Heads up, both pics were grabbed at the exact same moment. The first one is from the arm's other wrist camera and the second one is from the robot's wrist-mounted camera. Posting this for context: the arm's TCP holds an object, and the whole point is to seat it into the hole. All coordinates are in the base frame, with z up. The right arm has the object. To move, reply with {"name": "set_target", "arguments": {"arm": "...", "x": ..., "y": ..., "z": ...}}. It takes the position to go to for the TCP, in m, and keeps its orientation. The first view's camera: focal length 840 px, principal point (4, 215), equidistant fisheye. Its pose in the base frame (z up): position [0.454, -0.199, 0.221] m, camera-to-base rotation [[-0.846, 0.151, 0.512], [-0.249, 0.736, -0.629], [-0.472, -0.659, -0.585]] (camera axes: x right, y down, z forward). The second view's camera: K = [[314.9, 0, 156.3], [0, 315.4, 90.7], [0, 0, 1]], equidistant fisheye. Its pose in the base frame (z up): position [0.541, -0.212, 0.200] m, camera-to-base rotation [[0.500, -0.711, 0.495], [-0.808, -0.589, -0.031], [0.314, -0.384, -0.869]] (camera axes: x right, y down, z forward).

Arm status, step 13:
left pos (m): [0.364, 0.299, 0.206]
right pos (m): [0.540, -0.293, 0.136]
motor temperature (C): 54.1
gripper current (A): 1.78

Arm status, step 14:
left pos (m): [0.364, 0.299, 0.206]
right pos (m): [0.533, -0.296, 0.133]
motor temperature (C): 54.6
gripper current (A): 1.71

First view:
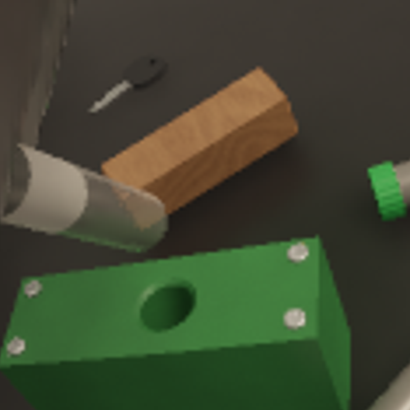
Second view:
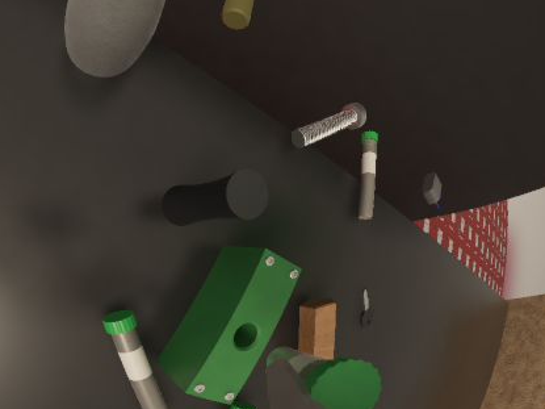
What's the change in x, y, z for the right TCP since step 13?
[-0.007, -0.003, -0.003]

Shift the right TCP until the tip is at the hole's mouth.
{"name": "set_target", "arguments": {"arm": "right", "x": 0.538, "y": -0.294, "z": 0.103}}
